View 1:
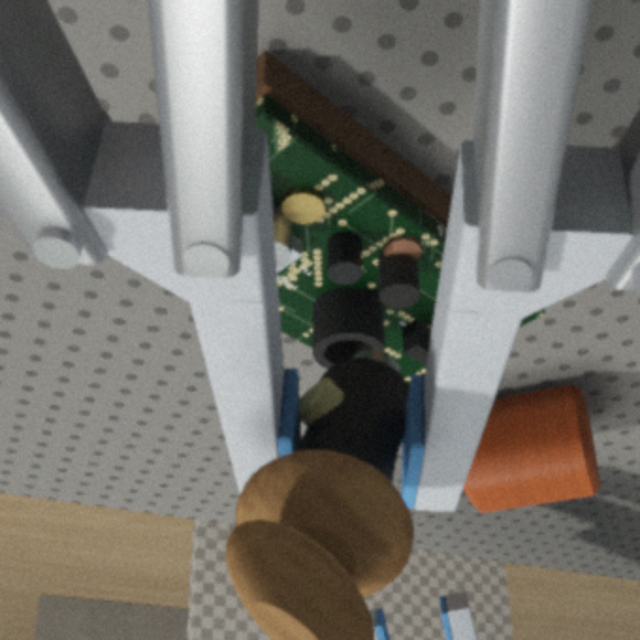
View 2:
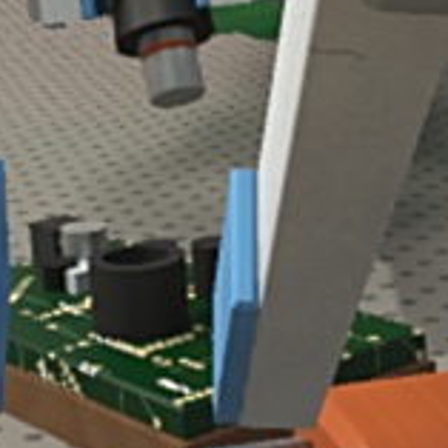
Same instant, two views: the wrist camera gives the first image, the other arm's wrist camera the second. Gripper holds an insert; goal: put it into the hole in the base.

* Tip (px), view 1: [374, 371]
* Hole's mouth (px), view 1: [349, 353]
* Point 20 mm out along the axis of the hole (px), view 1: [351, 439]
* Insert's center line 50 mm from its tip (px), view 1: [313, 561]
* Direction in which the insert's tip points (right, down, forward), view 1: [0.16, -0.57, 0.81]
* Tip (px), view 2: [177, 97]
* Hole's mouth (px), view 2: [136, 255]
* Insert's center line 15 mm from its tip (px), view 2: [160, 11]
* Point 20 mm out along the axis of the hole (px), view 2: [125, 125]
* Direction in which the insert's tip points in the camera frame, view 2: [0.19, 0.96, -0.20]
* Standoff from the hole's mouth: 19.4 mm
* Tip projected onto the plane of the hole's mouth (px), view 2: [185, 214]
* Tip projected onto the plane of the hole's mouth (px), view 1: [371, 281]

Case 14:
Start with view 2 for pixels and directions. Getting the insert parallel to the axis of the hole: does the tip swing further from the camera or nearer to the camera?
Further

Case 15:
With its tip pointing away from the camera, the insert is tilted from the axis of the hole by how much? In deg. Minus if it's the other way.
-30

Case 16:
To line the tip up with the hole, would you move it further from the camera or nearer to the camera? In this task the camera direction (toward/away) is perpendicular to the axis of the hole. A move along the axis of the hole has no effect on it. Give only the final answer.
Nearer

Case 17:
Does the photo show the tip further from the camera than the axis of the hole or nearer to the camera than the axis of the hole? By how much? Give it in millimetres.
Further, 23.1 mm

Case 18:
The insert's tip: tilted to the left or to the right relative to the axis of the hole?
Right
